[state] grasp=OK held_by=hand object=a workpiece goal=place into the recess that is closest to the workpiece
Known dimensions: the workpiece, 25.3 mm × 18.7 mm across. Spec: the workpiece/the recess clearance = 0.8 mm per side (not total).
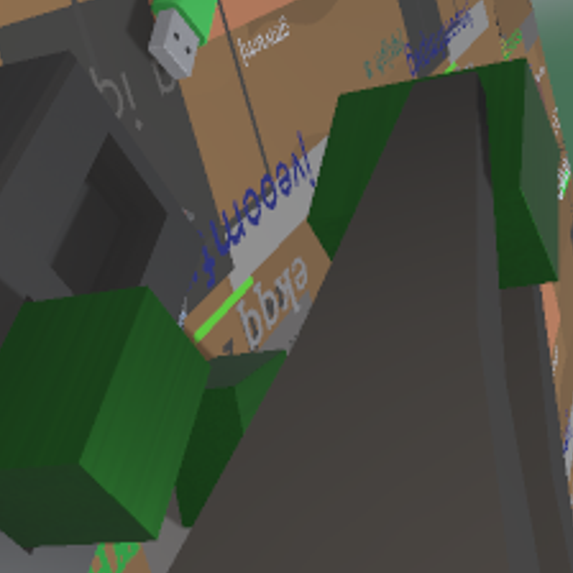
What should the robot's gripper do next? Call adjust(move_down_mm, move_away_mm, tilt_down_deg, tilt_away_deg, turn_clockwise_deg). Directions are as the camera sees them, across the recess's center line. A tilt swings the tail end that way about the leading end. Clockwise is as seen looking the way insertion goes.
adjust(-0.1, 0.1, 0, 0, 0)
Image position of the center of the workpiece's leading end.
[348, 197]
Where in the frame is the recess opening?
[112, 234]
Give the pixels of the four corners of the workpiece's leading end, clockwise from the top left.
[338, 94], [382, 179], [358, 307], [306, 220]
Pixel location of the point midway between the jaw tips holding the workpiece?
[475, 139]
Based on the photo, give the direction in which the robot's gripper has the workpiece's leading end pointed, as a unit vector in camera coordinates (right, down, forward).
[-0.93, 0.19, 0.31]
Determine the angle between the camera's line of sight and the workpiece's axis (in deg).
68
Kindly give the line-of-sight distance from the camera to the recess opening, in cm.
16.9 cm
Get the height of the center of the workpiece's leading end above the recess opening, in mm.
41
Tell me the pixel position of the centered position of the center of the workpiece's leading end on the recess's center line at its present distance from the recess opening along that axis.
[348, 197]
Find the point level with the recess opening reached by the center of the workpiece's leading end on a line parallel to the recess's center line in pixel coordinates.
[112, 235]
